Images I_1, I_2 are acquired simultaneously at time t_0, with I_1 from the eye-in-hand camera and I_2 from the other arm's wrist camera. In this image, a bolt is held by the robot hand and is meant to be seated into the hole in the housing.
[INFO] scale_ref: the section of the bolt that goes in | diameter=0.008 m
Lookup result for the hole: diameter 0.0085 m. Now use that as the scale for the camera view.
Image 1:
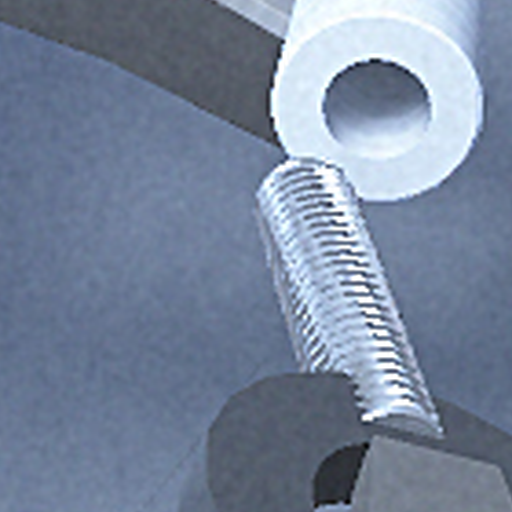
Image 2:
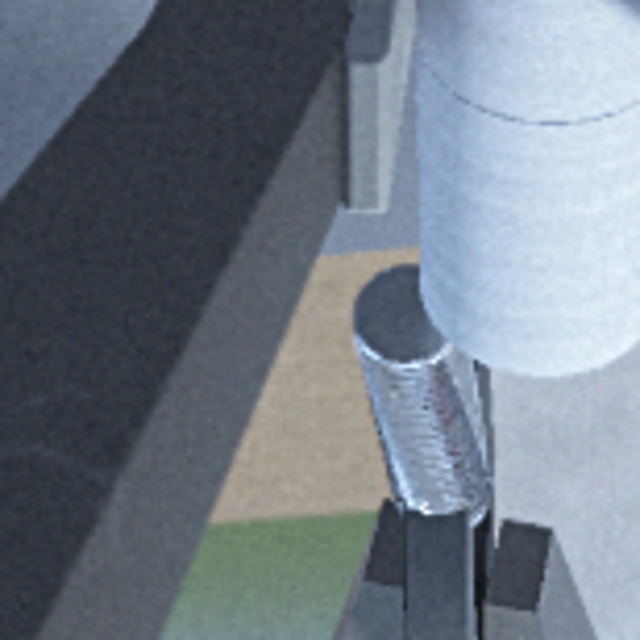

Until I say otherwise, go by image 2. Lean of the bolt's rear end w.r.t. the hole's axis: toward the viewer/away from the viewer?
Away

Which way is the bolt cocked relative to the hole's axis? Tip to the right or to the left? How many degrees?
Left, 4°

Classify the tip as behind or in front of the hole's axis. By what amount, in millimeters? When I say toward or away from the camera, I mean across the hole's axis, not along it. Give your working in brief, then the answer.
Image 2: tip at (407, 313), hole at (539, 284)
Image 1: tip at (303, 198), hole at (376, 109)
Let g be the gap along the axis, d the offset away from image 2's camera, and s the offset to the right in image 2
s ≈ -9.1 mm
In image 2 it looks 2.4 mm out along the axis: 0.67 g - 0.74 d - 0.03 s = 2.4
In image 1 it looks -4.6 mm across the axis (right is positive): 0.95 d + 0.32 s = -4.6
Solving: g = 1.2 mm, d = -1.8 mm
Answer: In front, 1.8 mm
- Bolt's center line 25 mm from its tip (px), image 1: (368, 398)
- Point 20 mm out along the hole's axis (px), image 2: (533, 471)
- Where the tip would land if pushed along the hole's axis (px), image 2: (406, 301)
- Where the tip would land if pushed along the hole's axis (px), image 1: (305, 191)

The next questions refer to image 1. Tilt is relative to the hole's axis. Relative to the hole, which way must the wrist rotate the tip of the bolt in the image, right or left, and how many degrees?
Right, 16 degrees

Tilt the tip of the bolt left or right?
Right
